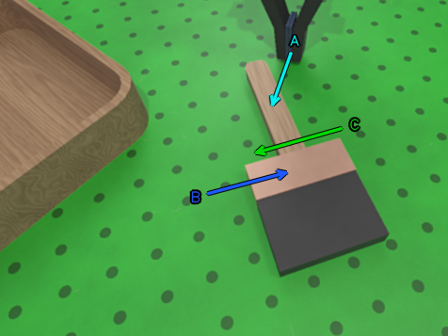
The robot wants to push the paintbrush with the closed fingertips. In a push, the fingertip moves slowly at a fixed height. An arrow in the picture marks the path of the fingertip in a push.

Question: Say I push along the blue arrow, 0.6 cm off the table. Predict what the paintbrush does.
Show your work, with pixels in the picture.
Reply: The push goes from (208, 193) to (285, 172).
In the picture, it goes mostly right.
The center of mass is at (297, 167).
The push's line passes through the center of mass.
Pushing right, through the center of mass, slides it with almost no turn.
Answer: It slides along with almost no turn.
